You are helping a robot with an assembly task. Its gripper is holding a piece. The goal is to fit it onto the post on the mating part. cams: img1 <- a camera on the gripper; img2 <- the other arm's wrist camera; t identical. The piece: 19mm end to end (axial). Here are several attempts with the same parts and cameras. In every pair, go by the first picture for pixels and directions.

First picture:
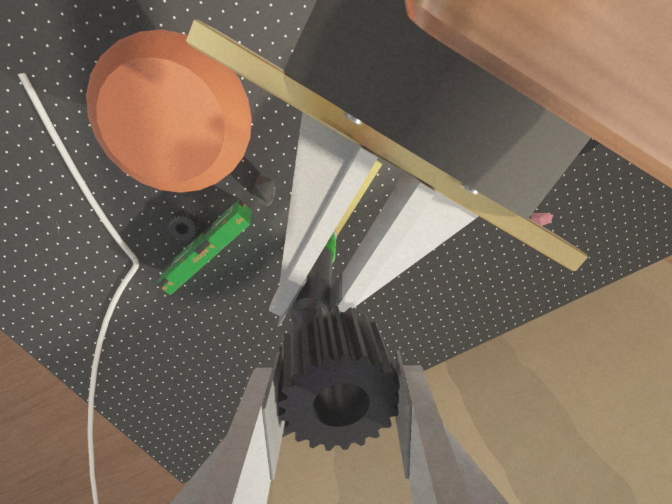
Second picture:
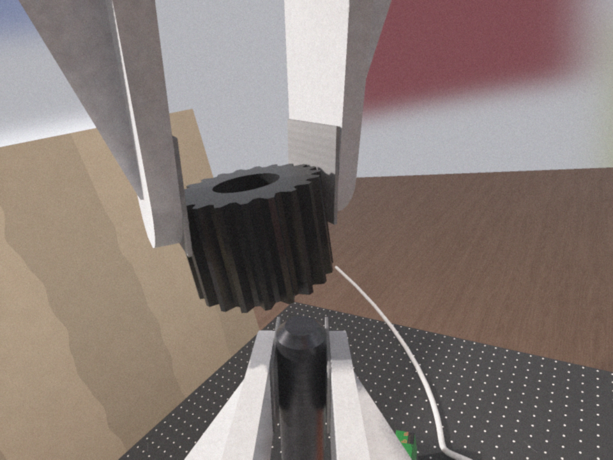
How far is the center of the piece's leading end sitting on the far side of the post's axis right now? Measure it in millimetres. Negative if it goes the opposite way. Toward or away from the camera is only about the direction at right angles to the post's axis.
+0.5
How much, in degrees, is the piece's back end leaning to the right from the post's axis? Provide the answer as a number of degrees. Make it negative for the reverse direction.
+8
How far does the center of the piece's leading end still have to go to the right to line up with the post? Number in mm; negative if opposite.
-7.3
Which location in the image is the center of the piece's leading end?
[332, 351]
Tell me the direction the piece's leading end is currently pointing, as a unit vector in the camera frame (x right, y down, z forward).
[-0.11, -0.40, 0.91]

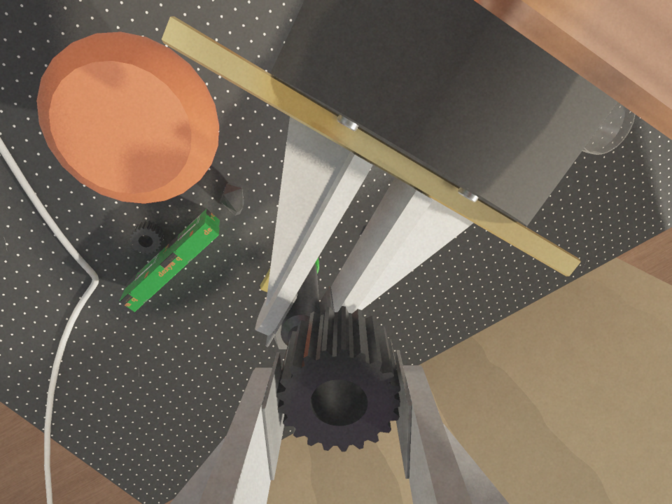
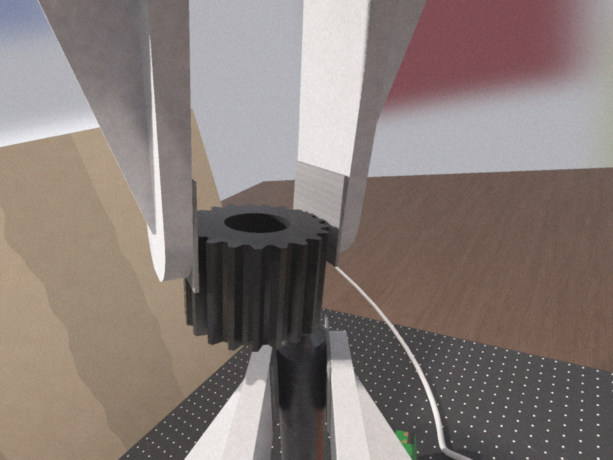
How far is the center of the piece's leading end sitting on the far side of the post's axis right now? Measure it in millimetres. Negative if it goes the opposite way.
+1.4
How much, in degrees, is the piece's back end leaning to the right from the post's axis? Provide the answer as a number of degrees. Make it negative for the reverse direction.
-5
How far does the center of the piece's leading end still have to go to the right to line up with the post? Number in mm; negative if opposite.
-10.0
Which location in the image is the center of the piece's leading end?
[339, 352]
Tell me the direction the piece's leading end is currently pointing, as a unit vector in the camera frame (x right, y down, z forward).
[0.02, -0.35, 0.94]
